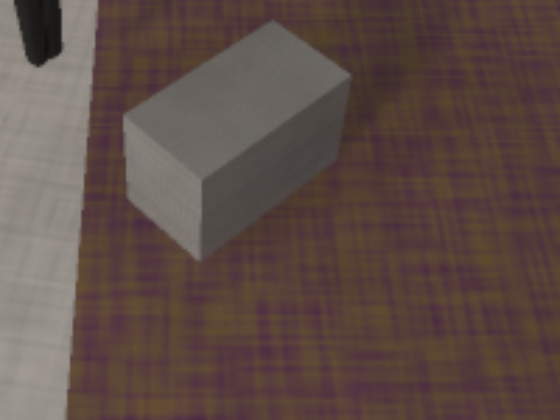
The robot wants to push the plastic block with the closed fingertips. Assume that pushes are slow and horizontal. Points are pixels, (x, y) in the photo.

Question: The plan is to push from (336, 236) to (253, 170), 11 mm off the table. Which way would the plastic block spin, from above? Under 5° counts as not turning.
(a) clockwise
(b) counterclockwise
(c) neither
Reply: c

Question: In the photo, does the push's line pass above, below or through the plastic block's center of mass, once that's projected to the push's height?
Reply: Through it

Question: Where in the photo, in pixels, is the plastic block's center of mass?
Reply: (236, 138)

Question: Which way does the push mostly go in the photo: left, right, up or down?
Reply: left
